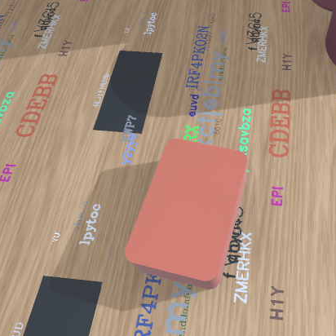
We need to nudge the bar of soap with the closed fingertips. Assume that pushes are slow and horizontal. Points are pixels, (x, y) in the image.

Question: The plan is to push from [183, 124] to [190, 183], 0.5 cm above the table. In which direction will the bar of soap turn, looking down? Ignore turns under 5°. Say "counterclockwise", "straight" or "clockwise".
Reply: straight
